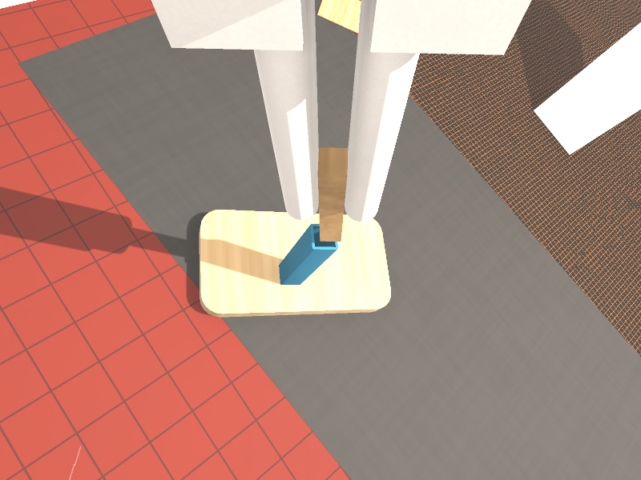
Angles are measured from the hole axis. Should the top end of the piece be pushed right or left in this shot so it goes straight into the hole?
Right.
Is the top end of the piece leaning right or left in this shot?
Left.
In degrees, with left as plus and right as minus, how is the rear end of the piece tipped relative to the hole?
+19°
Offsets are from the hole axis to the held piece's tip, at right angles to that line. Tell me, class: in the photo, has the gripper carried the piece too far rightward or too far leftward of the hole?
It has carried it too far rightward.
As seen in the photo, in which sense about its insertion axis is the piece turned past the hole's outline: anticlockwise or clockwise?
clockwise
